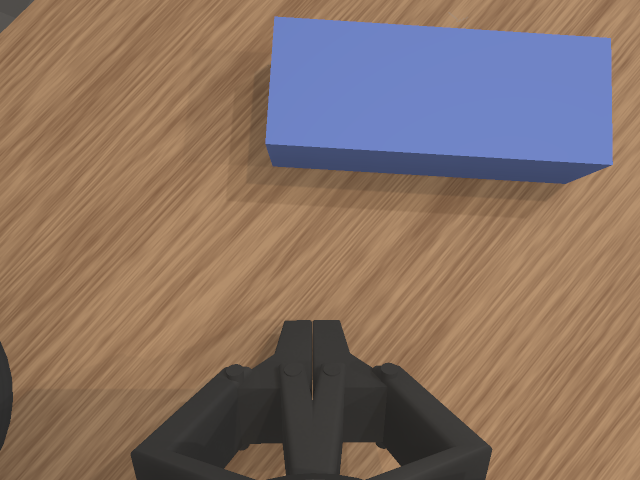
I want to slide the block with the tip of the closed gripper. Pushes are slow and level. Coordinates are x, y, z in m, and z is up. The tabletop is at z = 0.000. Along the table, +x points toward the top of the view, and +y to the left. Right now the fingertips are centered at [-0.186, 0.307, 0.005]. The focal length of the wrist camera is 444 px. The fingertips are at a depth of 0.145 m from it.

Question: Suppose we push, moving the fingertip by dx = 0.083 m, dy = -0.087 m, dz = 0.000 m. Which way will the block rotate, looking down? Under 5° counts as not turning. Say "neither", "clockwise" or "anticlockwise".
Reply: anticlockwise

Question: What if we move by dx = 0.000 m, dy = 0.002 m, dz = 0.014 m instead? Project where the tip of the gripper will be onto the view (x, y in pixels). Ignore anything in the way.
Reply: [306, 351]

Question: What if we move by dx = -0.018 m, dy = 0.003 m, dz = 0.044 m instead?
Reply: [300, 453]
